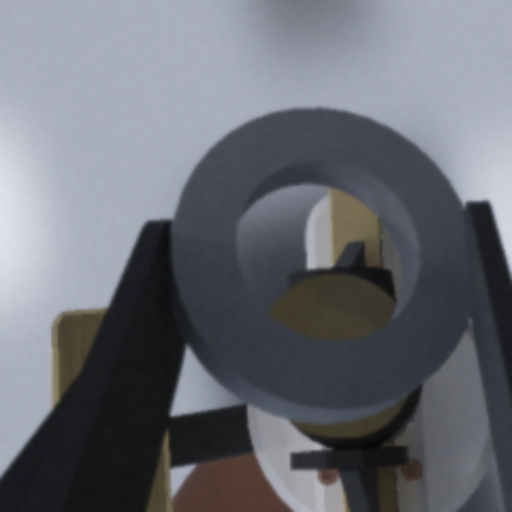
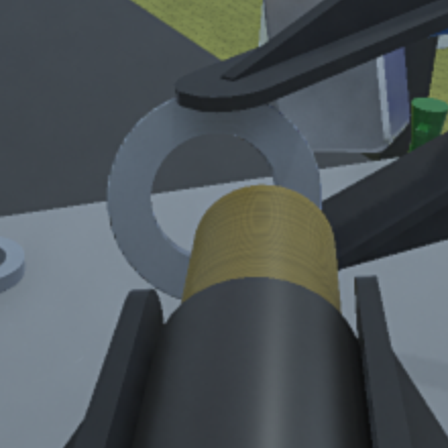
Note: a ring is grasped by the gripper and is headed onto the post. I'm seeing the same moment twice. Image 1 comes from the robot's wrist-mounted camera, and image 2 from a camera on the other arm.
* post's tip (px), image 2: (264, 249)
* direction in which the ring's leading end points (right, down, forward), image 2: [0.11, 0.02, -0.99]

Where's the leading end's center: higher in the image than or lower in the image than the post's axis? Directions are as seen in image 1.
higher

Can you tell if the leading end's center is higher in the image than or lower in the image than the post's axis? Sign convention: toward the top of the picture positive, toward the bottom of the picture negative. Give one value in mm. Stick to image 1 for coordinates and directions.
+8.1

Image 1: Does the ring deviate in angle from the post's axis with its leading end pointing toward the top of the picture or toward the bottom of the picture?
down
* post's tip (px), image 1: (335, 352)
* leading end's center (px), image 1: (315, 267)
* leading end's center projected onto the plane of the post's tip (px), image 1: (327, 288)
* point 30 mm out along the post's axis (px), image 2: (268, 167)

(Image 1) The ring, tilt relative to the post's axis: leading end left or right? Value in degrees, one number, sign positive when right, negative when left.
-18

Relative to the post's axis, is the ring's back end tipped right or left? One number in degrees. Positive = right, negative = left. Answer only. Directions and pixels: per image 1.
+18
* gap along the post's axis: 17.4 mm
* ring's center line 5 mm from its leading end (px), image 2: (213, 194)

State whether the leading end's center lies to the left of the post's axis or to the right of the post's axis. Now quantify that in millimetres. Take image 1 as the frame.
left, 1.0 mm

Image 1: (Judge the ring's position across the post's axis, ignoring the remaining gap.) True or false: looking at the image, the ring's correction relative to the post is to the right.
True
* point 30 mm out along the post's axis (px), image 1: (314, 328)
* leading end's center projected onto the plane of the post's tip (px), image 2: (206, 248)
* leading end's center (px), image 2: (215, 197)

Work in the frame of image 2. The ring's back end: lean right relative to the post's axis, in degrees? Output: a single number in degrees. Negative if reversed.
-6

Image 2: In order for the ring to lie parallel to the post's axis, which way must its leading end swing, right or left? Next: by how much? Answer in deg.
left, 6°
